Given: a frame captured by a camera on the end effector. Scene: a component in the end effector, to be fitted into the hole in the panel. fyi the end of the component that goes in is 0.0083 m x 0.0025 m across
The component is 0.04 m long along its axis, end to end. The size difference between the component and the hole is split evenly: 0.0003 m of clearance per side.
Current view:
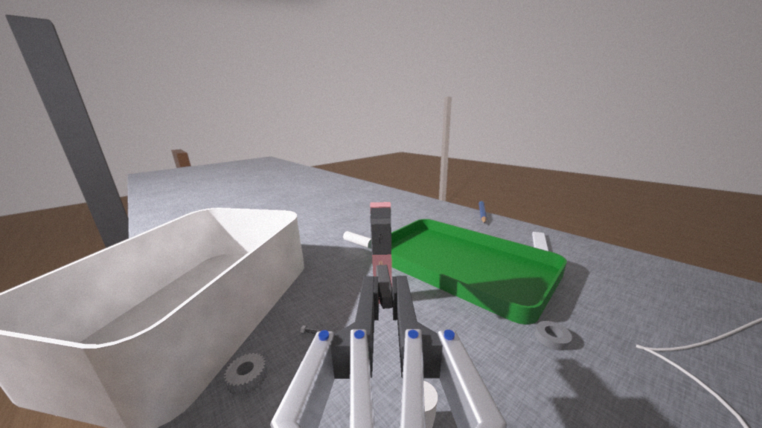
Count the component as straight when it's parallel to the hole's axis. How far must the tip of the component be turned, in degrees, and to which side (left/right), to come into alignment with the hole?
5 degrees, right
